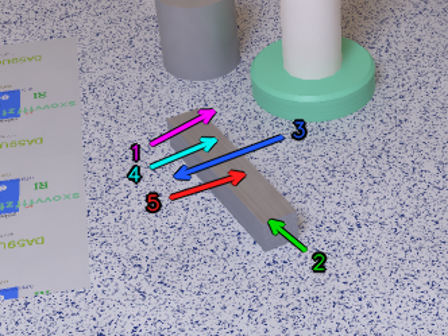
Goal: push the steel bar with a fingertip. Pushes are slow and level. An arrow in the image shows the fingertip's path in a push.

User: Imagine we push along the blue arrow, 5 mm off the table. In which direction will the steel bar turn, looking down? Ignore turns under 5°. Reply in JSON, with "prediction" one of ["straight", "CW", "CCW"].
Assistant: {"prediction": "CCW"}
